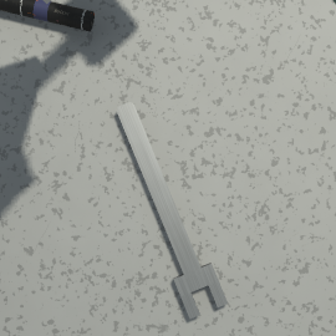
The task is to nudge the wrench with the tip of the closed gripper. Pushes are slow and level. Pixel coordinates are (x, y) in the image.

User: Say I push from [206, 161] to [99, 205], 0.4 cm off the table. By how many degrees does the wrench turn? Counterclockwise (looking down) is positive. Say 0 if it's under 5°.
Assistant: 39

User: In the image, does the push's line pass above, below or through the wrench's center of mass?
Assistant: Above it

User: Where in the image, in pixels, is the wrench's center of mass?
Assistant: [170, 216]

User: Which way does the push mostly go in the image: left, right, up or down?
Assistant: left
